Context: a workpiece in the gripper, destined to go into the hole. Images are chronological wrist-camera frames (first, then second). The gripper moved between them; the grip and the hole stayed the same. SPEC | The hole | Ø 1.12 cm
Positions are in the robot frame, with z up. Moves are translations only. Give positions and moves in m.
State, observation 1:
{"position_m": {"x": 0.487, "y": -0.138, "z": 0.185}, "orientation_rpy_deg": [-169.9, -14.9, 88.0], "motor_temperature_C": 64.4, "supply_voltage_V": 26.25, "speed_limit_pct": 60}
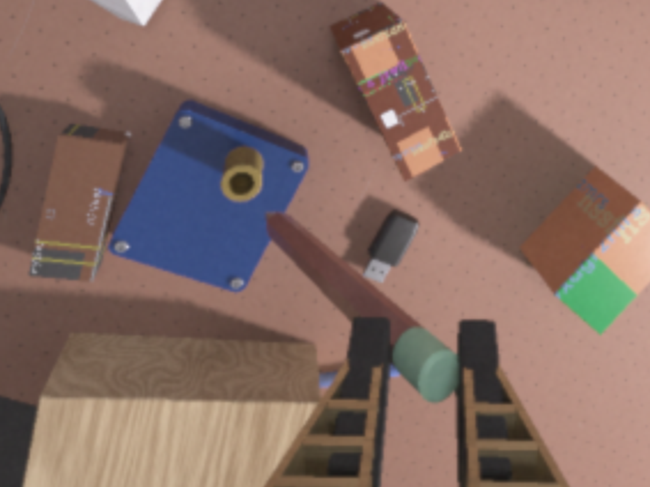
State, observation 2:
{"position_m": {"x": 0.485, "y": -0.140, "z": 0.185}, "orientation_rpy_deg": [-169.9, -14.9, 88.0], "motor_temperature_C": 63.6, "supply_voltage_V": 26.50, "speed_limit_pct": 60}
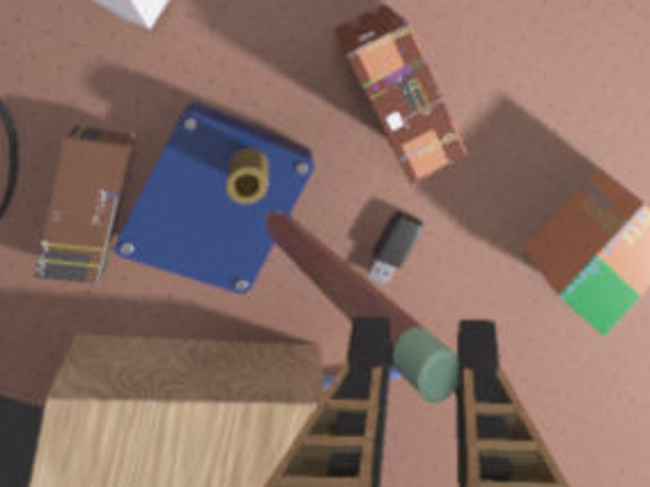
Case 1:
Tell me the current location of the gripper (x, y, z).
{"x": 0.485, "y": -0.140, "z": 0.185}
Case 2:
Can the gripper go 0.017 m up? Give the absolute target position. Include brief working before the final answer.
Now at {"x": 0.485, "y": -0.140, "z": 0.185}
Move by {"x": 0.000, "y": 0.000, "z": 0.017}
x: 0.485 + 0.000 = 0.485
y: -0.140 + 0.000 = -0.140
z: 0.185 + 0.017 = 0.202
So: {"x": 0.485, "y": -0.140, "z": 0.202}
